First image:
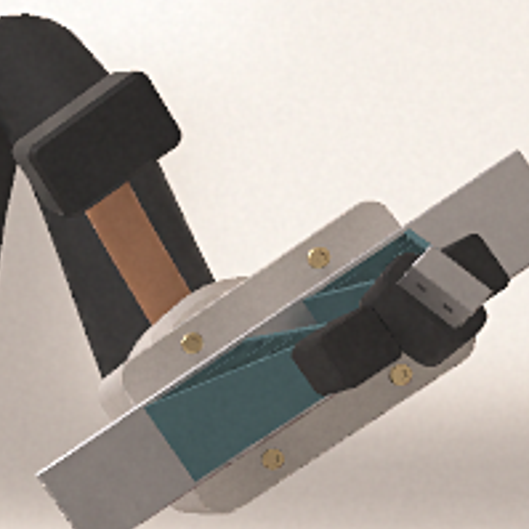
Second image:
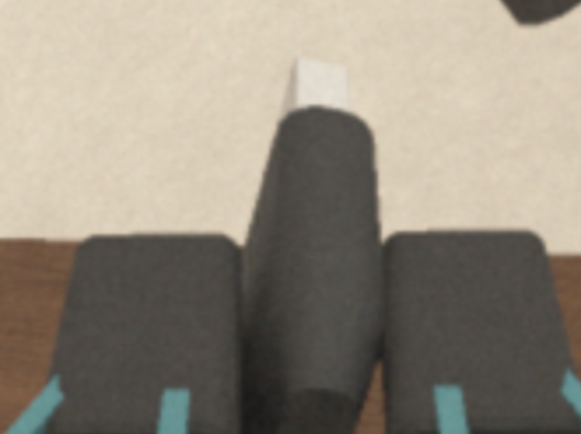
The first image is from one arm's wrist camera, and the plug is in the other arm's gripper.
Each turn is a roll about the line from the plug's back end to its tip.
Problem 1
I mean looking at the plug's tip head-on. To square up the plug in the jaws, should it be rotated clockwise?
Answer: Yes

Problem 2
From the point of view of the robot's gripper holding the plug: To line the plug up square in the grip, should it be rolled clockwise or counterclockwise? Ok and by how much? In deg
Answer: Counterclockwise, 14 deg
